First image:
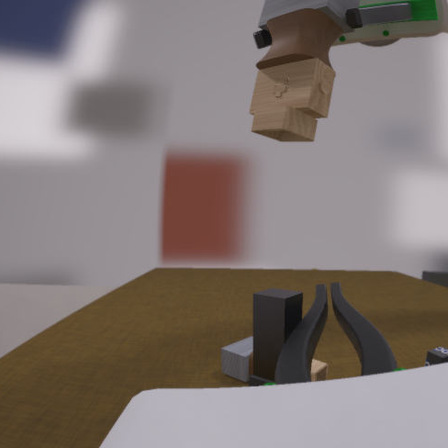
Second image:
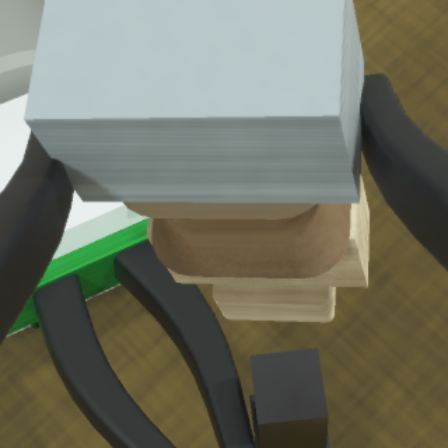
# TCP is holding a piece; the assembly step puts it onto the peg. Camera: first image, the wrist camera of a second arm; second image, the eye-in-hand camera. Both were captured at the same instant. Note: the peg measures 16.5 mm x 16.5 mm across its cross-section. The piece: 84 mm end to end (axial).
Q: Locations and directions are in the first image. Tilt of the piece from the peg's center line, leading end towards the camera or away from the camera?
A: away
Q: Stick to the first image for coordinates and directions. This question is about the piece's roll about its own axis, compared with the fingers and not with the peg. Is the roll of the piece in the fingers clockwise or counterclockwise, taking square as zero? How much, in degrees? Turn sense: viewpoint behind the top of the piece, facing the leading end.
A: 11.0° clockwise
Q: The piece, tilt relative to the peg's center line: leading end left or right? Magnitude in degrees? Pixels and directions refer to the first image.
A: 6.1° left
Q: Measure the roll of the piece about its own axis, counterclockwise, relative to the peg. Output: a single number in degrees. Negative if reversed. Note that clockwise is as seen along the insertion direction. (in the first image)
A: -10.9
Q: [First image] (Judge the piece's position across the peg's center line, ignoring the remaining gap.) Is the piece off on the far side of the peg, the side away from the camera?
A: No
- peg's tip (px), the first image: (278, 292)
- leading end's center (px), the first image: (282, 136)
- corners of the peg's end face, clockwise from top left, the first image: (252, 293), (272, 287), (303, 292), (285, 298)
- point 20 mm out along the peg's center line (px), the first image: (279, 248)
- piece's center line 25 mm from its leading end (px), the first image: (292, 84)
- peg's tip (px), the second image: (288, 385)
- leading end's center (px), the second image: (281, 267)
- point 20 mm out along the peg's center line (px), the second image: (287, 360)
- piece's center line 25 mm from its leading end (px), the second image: (259, 216)
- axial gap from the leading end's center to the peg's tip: 69.8 mm
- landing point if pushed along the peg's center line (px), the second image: (286, 374)
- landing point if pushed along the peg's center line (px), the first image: (275, 293)
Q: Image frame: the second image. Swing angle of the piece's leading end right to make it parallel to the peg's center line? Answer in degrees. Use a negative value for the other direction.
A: -7.5
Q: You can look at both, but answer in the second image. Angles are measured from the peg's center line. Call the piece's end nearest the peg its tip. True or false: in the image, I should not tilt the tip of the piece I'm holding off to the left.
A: False
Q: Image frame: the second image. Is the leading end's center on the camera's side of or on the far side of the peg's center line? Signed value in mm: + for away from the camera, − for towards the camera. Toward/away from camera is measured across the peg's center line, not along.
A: 2.7
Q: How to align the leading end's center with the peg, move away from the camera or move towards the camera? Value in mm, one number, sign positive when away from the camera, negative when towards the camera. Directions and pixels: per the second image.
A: -2.7
